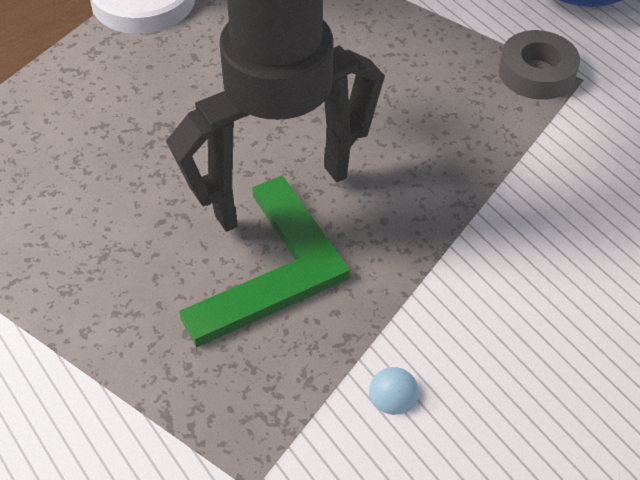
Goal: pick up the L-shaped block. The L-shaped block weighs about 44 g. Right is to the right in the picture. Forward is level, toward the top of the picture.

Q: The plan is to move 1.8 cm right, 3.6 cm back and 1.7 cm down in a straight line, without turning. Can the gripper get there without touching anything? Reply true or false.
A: false
